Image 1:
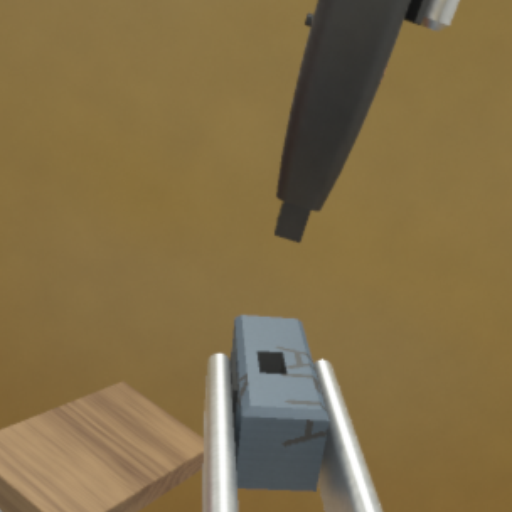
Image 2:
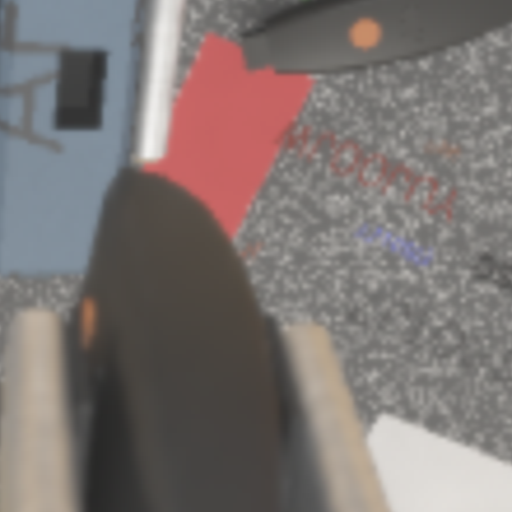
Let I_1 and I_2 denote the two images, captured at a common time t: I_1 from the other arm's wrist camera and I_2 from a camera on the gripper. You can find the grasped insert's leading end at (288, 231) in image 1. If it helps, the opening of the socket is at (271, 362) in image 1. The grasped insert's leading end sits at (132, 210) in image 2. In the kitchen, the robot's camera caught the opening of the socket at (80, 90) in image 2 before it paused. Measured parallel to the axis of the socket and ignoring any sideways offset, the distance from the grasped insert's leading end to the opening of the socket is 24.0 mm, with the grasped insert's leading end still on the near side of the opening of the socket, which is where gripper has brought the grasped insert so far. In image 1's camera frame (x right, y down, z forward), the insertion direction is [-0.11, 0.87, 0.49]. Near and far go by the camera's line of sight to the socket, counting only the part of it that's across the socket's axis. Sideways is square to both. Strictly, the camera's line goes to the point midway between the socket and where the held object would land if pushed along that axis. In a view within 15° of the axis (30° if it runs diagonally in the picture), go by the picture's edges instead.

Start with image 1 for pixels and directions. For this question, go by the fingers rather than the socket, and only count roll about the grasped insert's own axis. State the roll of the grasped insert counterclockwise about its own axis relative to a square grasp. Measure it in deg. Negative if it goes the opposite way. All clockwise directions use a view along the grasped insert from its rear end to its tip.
-8
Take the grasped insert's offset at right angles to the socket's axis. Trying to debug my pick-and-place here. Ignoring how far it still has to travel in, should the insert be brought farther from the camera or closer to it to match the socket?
Closer
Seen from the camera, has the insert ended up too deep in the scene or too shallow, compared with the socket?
Too deep
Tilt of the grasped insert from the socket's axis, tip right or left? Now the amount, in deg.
Left, 10°
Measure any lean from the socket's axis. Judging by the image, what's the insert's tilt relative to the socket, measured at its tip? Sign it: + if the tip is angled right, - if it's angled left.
-10°
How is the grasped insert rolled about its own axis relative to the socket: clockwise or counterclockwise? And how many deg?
Clockwise, 8°
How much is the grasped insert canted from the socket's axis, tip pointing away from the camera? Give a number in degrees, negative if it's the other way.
1
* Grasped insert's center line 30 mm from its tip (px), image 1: (349, 39)
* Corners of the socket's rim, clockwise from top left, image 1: (256, 350), (283, 352), (287, 374), (259, 373)
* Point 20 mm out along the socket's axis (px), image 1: (284, 257)
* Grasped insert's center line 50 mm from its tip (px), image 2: (181, 506)
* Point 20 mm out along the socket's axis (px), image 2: (126, 176)
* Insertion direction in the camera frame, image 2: [-0.23, -0.53, 0.81]
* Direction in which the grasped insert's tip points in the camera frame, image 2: [-0.07, -0.49, 0.87]
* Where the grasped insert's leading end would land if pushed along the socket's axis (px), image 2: (77, 104)
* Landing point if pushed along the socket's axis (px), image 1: (272, 358)
